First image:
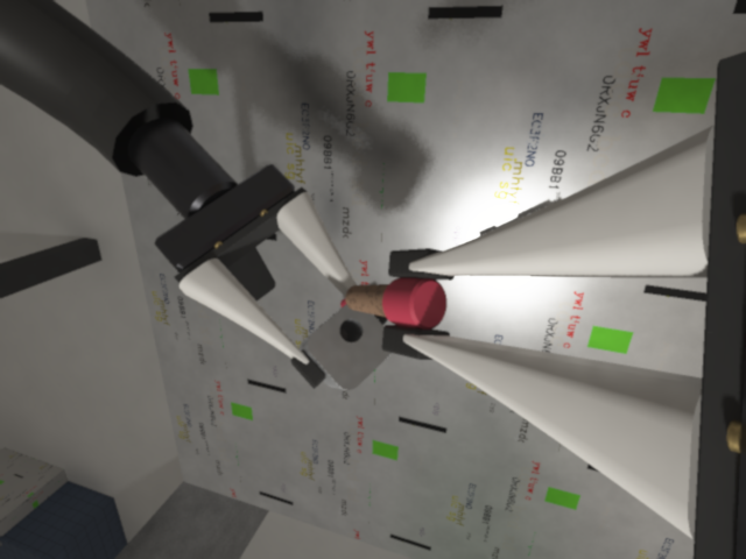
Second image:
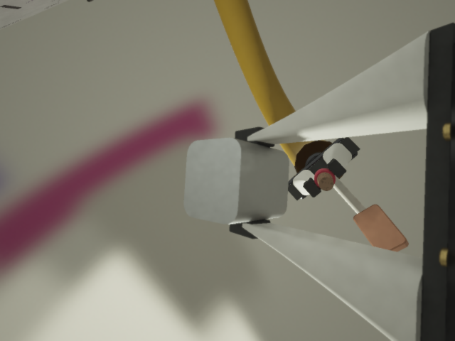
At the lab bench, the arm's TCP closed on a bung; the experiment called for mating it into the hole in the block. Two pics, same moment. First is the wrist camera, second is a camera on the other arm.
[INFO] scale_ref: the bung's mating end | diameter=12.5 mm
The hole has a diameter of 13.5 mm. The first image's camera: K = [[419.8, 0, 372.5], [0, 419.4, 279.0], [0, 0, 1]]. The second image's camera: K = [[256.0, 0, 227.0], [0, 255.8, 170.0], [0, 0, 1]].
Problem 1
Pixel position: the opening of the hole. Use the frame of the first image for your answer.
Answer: [351, 330]
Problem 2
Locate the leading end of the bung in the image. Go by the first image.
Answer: [356, 297]
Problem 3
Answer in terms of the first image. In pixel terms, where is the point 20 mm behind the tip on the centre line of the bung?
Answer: [384, 300]
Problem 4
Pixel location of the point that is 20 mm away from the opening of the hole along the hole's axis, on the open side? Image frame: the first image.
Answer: [359, 326]
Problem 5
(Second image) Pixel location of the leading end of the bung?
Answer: [326, 184]
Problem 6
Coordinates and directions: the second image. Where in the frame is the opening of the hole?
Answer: [269, 175]
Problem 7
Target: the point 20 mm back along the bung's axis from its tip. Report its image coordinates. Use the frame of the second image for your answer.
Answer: [325, 180]
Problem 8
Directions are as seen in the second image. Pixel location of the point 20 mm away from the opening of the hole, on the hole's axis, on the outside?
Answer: [285, 177]
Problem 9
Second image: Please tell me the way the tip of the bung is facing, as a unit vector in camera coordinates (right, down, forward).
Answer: [-0.32, 0.09, -0.94]
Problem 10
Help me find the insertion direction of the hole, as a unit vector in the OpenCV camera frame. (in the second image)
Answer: [-0.66, -0.07, -0.75]
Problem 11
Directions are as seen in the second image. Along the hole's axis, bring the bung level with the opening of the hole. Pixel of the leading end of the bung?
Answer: [288, 181]
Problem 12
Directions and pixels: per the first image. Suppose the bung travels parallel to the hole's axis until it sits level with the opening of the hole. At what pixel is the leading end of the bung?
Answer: [332, 315]
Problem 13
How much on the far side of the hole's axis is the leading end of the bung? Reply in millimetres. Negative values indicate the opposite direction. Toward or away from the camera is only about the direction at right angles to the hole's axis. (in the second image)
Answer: -13.4
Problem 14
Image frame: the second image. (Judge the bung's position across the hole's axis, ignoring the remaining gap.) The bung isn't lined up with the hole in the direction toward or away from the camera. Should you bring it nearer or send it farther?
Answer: Farther
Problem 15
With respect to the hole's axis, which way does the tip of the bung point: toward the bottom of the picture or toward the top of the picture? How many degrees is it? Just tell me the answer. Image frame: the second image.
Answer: Down, 7.3 deg
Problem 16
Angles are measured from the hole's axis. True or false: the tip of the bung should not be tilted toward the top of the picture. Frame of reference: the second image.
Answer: False
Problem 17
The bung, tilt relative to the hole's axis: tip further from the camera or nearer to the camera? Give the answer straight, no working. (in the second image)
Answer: Nearer
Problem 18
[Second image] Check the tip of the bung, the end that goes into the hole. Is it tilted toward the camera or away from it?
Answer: Toward the camera
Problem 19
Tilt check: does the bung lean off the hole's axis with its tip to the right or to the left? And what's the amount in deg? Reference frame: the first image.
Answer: Left, 21.4 deg
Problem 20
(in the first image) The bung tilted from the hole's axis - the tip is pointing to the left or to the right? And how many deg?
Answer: Left, 21.4 deg
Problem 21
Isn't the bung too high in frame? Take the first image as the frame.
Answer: Yes
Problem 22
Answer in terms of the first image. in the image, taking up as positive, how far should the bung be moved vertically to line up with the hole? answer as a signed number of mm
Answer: -8.0 mm
